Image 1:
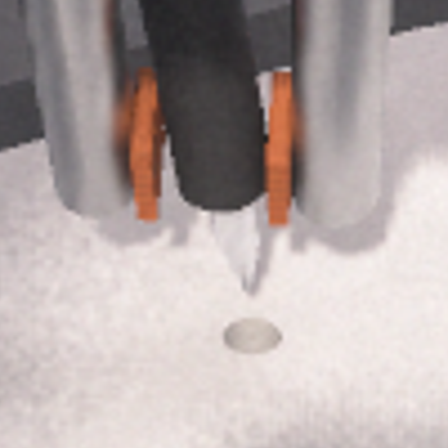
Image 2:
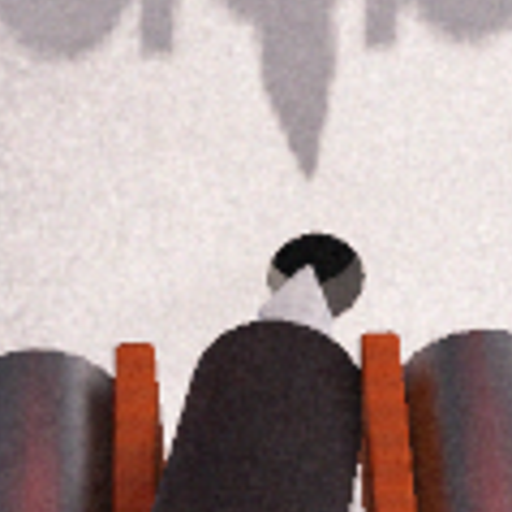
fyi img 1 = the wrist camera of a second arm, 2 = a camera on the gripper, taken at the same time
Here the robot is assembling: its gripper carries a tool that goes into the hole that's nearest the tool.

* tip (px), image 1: (247,290)
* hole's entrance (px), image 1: (252,336)
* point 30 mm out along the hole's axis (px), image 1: (254,129)
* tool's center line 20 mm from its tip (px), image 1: (222,159)
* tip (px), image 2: (307,270)
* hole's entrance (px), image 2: (315,278)
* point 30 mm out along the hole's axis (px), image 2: (337,487)
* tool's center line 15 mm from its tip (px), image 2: (282,381)
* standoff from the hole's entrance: 4.8 mm
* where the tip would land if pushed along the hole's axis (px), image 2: (304,242)
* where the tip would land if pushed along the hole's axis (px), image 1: (247,321)
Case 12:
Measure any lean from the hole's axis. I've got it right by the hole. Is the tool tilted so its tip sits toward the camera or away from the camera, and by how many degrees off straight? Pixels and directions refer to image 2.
Tip toward the camera, 3°
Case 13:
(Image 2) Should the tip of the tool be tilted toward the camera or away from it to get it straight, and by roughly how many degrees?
Away from the camera, 3°
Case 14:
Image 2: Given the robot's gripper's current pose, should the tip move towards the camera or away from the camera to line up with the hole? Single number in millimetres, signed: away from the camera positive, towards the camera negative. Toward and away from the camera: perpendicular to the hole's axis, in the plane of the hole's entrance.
+2.9
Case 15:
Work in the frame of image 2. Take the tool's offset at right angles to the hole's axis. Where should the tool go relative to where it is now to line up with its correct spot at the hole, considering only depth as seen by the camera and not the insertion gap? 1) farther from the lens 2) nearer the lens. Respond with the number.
1
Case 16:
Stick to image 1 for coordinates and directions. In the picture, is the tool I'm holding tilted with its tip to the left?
No
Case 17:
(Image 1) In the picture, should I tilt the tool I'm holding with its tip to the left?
Yes
